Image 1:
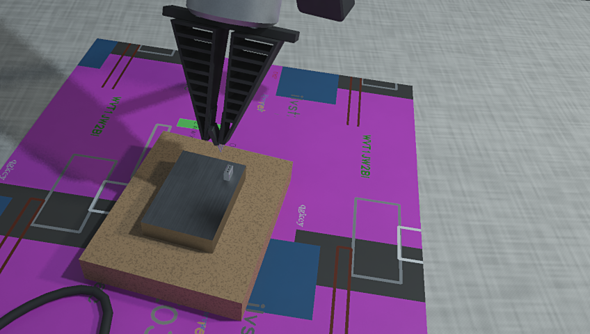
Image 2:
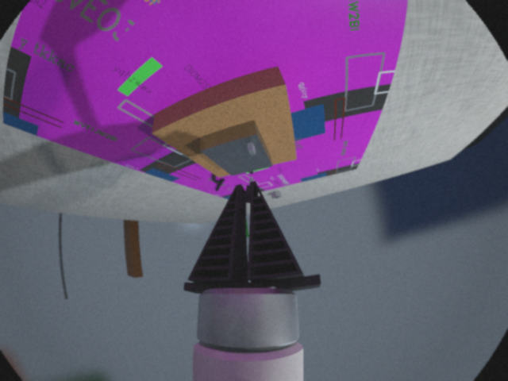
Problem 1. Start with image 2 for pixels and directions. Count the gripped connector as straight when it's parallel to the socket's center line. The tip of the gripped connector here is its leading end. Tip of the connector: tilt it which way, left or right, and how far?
17° to the left
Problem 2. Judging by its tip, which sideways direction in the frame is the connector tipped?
Right
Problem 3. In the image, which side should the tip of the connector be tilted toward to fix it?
Left
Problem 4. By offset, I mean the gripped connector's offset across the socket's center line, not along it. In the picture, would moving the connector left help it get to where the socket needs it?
No
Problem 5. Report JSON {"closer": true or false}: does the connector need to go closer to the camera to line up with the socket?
{"closer": true}
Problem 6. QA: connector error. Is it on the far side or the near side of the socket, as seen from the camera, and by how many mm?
Far side, 3 mm
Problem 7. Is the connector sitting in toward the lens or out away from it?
out
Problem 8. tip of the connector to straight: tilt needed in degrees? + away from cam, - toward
+8°
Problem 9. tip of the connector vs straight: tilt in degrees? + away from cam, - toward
-8°
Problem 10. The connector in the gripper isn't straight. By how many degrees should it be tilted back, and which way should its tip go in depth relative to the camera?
8°, tip away from the camera
